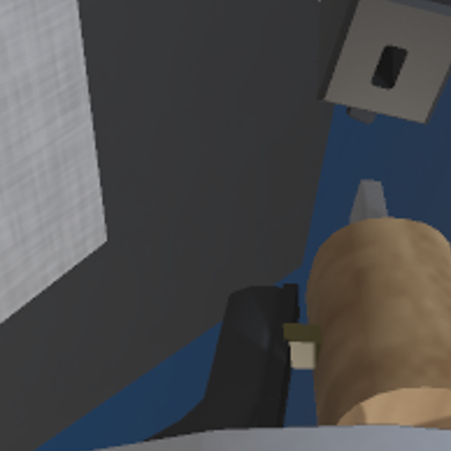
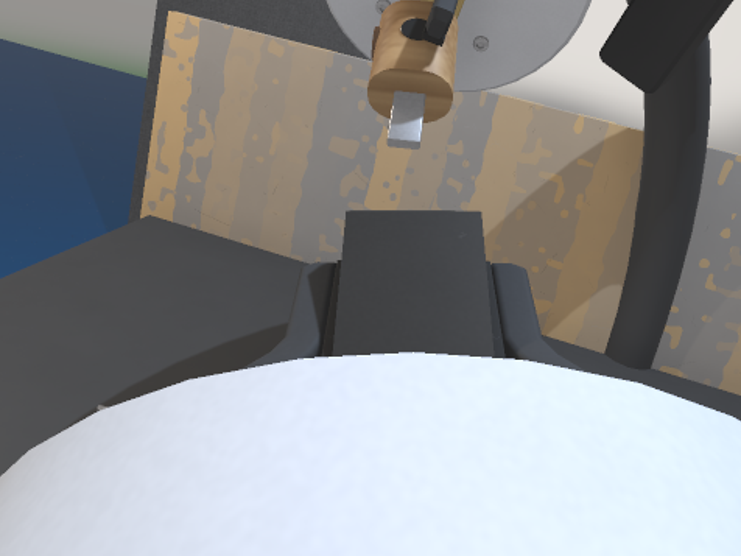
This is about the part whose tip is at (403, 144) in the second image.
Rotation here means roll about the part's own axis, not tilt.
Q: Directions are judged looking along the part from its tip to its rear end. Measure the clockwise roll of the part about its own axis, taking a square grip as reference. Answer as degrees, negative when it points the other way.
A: -13.3

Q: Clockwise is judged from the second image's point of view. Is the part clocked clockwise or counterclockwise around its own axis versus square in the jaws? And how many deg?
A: 13.3° counterclockwise
